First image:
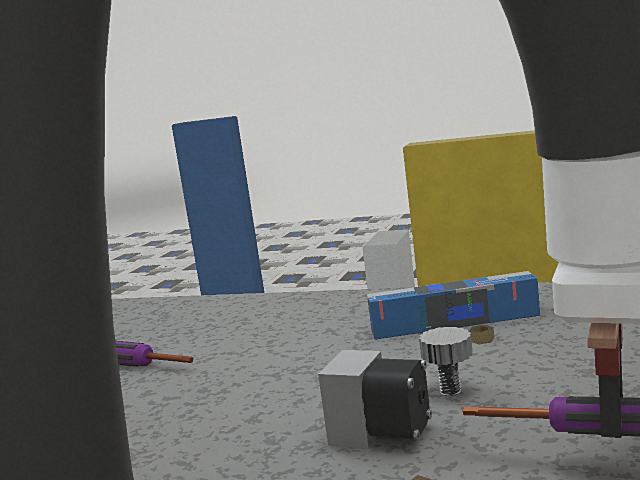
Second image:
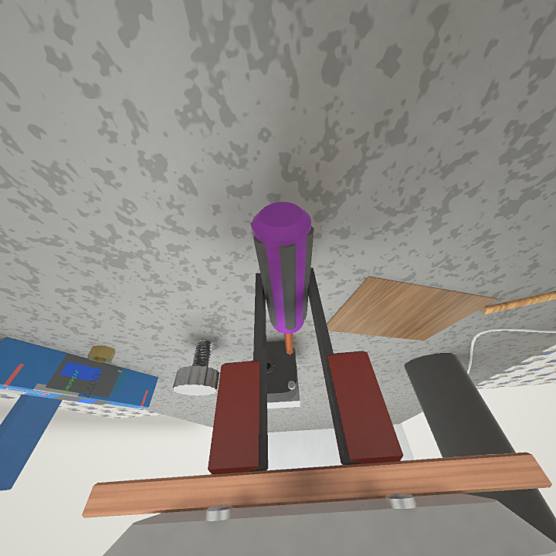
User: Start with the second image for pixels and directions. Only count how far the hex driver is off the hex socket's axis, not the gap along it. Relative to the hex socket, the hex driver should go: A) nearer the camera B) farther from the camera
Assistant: B

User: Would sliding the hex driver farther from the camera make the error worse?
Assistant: No

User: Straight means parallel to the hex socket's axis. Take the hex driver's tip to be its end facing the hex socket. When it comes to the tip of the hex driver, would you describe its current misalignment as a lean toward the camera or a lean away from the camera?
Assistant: Away

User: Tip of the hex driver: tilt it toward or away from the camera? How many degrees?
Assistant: Toward, 2°

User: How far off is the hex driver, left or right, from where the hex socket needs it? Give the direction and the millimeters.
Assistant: 21.2 mm right
